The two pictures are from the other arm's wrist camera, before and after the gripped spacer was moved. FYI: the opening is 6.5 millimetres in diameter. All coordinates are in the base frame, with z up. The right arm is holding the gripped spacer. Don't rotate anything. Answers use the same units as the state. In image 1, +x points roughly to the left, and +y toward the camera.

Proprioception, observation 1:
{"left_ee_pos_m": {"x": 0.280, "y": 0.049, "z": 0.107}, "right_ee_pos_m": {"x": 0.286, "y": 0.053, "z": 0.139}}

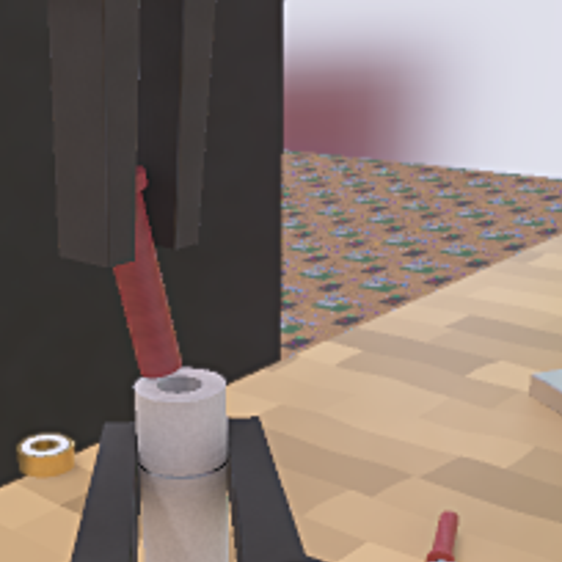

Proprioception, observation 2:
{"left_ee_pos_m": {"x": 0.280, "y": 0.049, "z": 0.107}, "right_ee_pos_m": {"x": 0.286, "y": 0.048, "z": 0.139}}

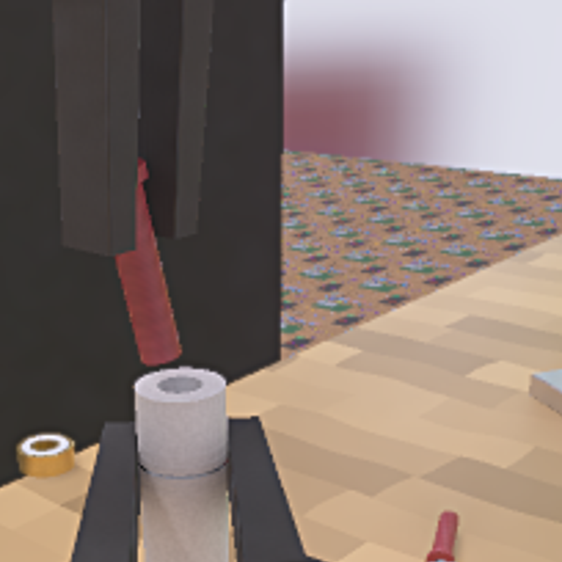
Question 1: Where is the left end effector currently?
{"x": 0.280, "y": 0.049, "z": 0.107}
